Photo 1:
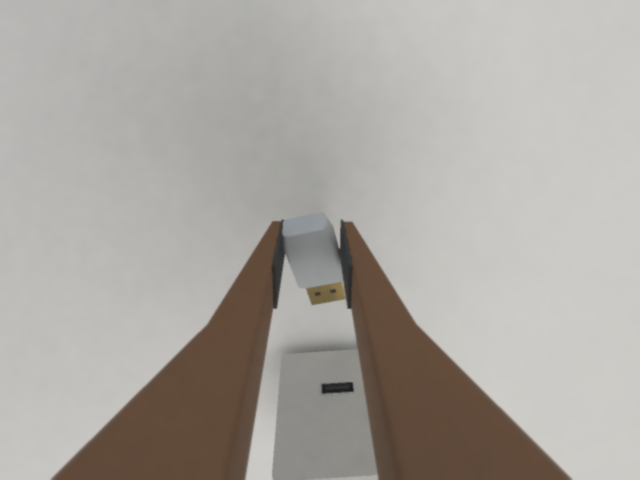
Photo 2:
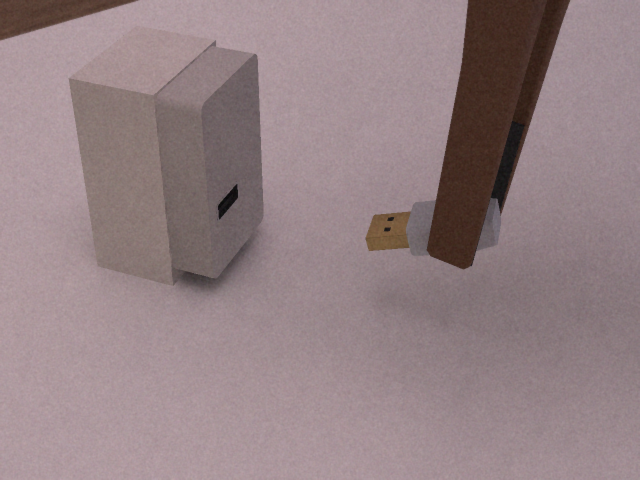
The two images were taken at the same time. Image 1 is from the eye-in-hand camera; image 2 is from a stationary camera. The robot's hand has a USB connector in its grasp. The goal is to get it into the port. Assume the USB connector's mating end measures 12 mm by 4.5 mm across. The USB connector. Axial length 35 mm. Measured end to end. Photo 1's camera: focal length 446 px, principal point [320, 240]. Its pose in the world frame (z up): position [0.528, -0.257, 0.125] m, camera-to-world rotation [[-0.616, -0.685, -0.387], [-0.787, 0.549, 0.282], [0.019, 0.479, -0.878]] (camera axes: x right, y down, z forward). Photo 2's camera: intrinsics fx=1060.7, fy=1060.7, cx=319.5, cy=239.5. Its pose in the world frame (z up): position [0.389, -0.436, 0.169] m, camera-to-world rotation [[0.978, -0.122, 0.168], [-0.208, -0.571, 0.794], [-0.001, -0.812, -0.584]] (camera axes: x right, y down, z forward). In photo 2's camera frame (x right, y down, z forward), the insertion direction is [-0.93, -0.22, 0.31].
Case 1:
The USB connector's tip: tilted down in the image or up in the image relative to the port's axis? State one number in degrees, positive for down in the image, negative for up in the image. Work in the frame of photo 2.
17.3

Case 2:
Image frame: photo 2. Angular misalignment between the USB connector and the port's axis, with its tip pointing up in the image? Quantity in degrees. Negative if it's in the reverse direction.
-17.3

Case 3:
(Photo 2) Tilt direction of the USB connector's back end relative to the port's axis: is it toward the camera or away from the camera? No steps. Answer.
Toward

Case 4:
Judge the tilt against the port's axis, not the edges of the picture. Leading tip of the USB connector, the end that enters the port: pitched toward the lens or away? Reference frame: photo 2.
Away
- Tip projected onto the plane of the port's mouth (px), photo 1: [334, 387]
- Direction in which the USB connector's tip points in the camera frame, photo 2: [-0.94, 0.08, 0.33]
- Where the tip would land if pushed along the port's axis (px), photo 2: [229, 200]
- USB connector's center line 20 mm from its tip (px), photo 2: [441, 226]
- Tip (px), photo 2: [370, 232]
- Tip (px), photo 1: [328, 297]
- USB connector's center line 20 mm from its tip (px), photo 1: [315, 258]
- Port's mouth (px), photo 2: [228, 201]
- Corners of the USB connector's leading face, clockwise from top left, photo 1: [311, 295], [344, 289], [345, 299], [311, 305]
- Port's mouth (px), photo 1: [337, 387]

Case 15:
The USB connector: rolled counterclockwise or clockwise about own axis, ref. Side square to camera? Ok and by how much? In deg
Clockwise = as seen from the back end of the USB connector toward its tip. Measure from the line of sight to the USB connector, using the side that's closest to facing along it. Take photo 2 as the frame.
31.8° counterclockwise
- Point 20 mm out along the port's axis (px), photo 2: [291, 216]

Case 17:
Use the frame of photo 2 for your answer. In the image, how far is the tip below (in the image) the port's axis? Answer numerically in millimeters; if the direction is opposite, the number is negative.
-0.4
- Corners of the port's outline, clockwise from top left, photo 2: [237, 182], [238, 197], [218, 220], [217, 205]
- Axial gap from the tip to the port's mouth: 43.6 mm
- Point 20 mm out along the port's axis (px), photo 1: [334, 349]

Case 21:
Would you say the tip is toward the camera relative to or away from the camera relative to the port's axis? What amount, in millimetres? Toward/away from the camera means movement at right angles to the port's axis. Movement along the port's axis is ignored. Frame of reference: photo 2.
0.9 mm away

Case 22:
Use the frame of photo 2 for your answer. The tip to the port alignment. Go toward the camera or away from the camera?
Toward
